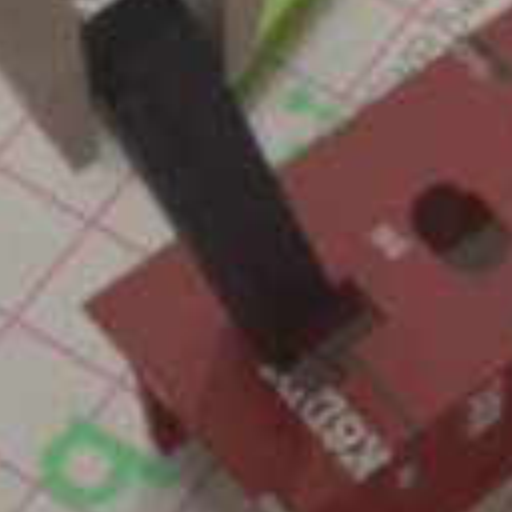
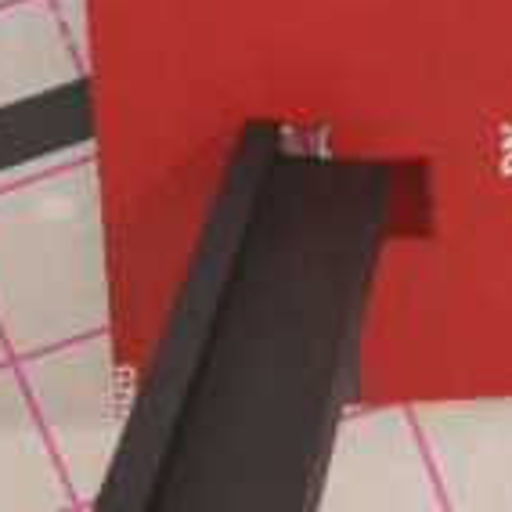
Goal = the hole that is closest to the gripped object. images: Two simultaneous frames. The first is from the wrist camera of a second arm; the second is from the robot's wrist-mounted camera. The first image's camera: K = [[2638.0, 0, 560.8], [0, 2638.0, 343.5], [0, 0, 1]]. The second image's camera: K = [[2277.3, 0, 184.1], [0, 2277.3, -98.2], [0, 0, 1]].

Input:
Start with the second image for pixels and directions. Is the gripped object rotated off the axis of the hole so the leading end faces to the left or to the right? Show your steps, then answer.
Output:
Leading end at (316, 186)
30 mm back along its center line: (254, 389)
If it were straight, that would be at (342, 363)
The difference has a component of 91.0 px to the left
At about 14.89 px/mm, that's 91.0 / 14.89 = 6.1 mm
Its tail end leans asin(6.1 / 30) = 12° that way, so its leading end points to the right
Answer: Right
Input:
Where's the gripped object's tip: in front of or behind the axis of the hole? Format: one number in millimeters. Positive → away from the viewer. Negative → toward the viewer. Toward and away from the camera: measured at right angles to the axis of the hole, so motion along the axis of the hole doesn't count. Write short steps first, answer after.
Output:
The second image: leading end at (316, 186), hole at (347, 206)
The first image: leading end at (288, 313), hole at (321, 328)
Let g be the gap along the axis, d the offset away from the second image's camera, and s the offset to the right in the second image
s ≈ -2.2 mm
In the second image it looks -2.0 mm out along the axis: 0.41 g + 0.91 d + 0.01 s = -2.0
In the first image it looks 2.2 mm out along the axis: 0.46 g - 0.69 d + 0.56 s = 2.2
Solving: g = 2.5 mm, d = -3.3 mm
Answer: -3.3
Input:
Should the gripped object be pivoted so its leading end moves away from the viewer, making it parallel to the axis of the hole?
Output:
Yes
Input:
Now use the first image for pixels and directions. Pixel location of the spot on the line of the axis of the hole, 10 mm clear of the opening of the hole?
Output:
(317, 288)
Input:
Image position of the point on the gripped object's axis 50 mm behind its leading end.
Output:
(202, 164)
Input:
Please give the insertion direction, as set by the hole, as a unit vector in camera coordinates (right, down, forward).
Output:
[-0.03, 0.46, 0.89]
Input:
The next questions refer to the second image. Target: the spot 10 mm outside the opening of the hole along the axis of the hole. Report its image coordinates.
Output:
(357, 259)
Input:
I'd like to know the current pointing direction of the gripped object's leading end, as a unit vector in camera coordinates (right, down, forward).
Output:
[0.19, -0.34, 0.92]
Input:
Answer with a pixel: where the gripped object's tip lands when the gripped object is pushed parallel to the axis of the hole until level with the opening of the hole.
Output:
(315, 173)
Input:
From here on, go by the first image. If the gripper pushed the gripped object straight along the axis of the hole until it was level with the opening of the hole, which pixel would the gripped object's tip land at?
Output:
(289, 322)
